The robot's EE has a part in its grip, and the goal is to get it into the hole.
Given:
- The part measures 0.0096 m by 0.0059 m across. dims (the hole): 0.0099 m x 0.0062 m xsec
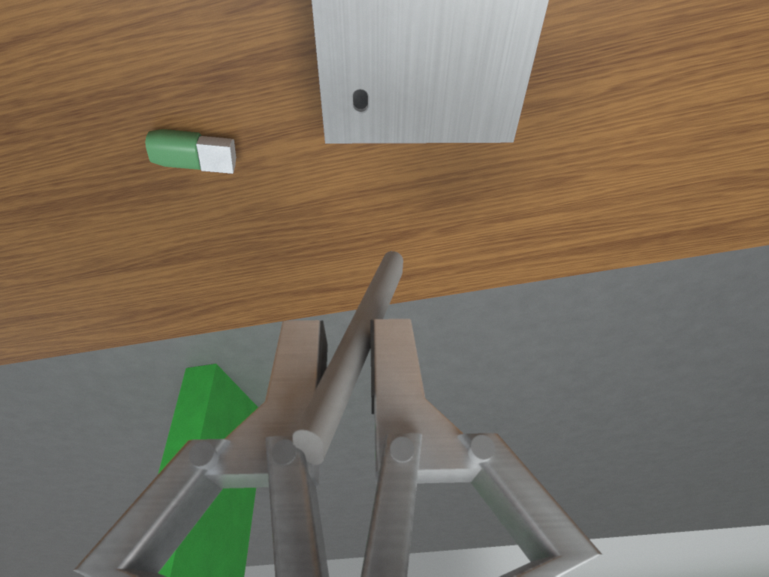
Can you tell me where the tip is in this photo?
x=393, y=265
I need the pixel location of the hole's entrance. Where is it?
x=360, y=101
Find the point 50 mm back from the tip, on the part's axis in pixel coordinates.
x=337, y=384
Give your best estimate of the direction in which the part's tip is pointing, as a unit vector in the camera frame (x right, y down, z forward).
[0.25, -0.53, 0.81]
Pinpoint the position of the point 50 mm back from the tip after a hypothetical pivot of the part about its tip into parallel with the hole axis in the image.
x=401, y=428
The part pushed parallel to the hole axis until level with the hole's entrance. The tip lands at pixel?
x=384, y=102
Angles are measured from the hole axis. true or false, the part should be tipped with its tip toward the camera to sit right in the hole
true
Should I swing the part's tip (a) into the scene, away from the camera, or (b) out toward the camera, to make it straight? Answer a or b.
b
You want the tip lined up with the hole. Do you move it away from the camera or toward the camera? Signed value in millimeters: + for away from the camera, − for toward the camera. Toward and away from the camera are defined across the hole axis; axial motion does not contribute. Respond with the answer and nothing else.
-0.5
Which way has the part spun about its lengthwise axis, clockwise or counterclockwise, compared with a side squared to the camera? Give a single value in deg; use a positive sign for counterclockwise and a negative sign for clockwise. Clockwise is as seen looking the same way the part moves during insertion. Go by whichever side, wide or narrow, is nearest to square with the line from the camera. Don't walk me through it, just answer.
18
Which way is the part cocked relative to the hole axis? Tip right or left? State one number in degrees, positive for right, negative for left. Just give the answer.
16
